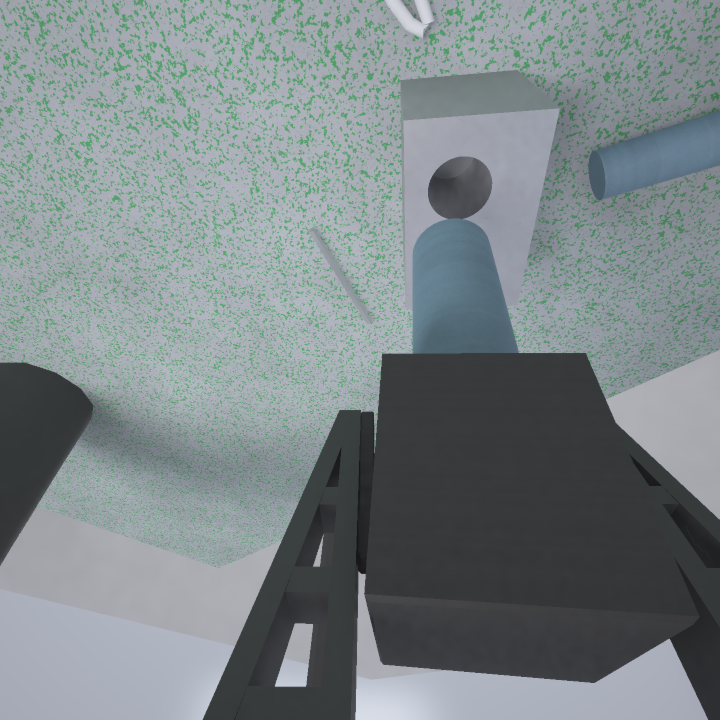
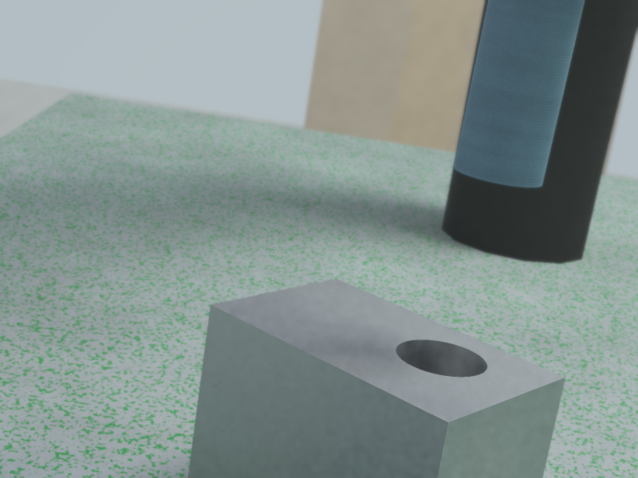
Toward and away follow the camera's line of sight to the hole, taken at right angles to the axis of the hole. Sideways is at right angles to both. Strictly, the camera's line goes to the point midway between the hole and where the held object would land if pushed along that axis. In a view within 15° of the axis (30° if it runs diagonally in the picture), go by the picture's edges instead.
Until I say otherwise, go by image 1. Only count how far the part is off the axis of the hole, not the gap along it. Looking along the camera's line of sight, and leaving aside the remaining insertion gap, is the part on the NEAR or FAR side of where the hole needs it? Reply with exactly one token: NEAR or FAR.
NEAR
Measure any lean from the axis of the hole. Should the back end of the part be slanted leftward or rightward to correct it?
It should be slanted rightward.
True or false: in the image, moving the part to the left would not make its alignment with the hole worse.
False
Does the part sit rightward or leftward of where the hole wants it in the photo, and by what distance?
Leftward, 7.0 mm
